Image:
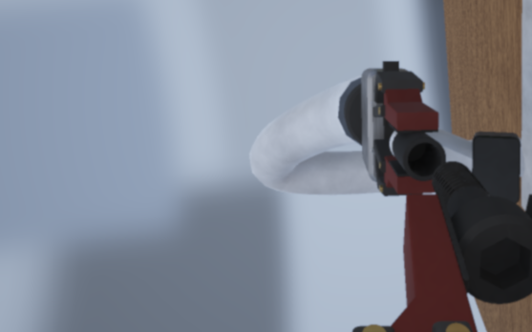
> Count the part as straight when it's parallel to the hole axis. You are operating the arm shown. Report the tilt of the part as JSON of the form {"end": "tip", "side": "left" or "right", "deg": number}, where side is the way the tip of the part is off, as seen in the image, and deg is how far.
{"end": "tip", "side": "right", "deg": 4}
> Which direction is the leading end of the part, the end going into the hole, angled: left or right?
right
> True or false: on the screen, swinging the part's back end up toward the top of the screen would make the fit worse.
False
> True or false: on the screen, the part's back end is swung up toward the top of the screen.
False
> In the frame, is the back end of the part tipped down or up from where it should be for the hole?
down
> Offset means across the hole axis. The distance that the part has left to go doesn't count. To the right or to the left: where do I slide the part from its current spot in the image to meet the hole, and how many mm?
To the left, 2.4 mm
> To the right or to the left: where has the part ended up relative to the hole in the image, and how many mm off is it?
To the right, 2.4 mm
